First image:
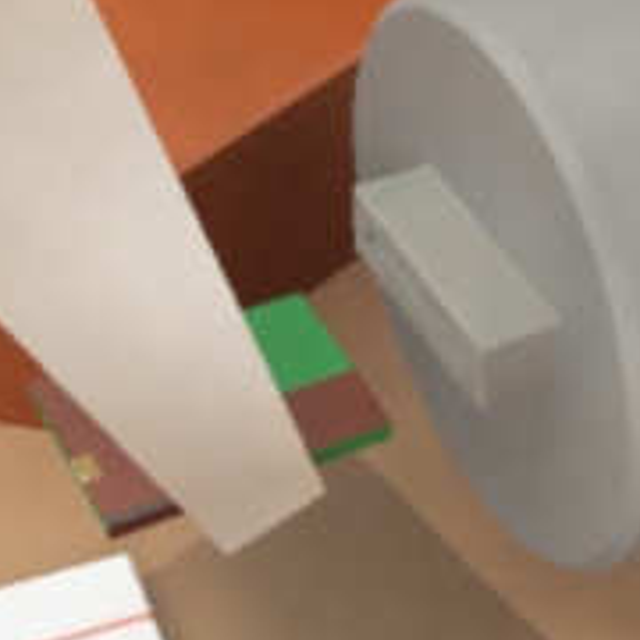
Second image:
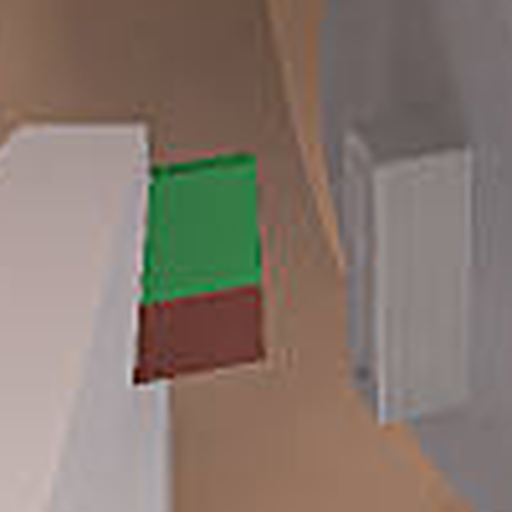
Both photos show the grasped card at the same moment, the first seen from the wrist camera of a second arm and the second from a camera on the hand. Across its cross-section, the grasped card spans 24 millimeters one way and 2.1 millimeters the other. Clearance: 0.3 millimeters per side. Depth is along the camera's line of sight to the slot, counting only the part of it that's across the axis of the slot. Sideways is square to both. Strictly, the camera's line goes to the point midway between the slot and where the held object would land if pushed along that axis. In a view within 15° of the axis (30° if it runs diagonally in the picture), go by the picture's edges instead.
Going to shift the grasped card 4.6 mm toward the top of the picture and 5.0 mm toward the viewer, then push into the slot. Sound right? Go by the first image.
Yes. It's already straight, so go ahead.
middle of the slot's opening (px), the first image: (414, 296)
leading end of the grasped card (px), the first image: (346, 362)
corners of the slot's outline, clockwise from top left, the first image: (365, 223), (466, 353), (466, 373), (365, 242)
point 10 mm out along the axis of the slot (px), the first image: (331, 323)
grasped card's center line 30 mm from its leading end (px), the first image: (85, 453)
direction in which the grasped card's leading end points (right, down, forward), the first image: [0.86, -0.30, 0.42]
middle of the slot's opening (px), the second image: (360, 280)
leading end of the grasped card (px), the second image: (258, 259)
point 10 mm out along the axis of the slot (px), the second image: (263, 300)
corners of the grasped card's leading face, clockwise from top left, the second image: (250, 151), (256, 161), (266, 359), (260, 348)
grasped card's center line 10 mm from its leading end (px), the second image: (161, 276)
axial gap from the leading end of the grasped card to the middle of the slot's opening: 8.3 mm
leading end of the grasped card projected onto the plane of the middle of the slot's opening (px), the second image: (336, 243)
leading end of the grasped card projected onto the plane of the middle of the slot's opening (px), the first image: (413, 340)
